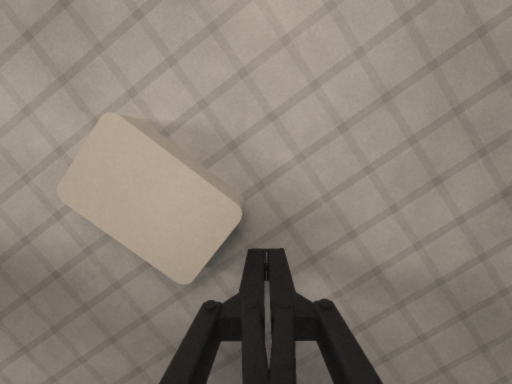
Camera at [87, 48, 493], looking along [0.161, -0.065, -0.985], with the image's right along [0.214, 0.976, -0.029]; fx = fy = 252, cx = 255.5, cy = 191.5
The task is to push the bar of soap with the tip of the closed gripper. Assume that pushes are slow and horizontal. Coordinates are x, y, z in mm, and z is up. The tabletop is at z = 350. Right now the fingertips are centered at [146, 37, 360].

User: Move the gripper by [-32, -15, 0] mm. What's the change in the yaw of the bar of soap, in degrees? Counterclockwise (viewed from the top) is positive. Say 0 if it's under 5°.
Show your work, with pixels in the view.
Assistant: The push goes from [266, 257] to [226, 207].
In the view, it goes mostly up.
The center of mass is at [159, 198].
The push's line passes right of the center of mass.
Pushing up, right of the center of mass, turns it counterclockwise.
Answer: 12

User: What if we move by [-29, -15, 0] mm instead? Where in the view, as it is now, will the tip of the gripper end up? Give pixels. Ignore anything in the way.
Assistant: [227, 213]

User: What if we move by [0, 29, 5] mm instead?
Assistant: [319, 251]

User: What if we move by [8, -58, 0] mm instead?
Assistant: [169, 289]
